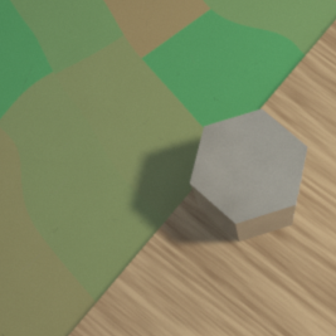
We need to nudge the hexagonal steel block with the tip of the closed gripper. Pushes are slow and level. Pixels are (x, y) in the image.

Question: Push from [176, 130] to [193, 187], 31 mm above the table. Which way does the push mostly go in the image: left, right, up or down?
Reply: down

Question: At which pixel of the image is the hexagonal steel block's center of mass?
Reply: [250, 177]

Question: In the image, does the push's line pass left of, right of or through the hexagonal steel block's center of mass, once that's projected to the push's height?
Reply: Left of it

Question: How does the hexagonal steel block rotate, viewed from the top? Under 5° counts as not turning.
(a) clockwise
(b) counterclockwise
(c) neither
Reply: b
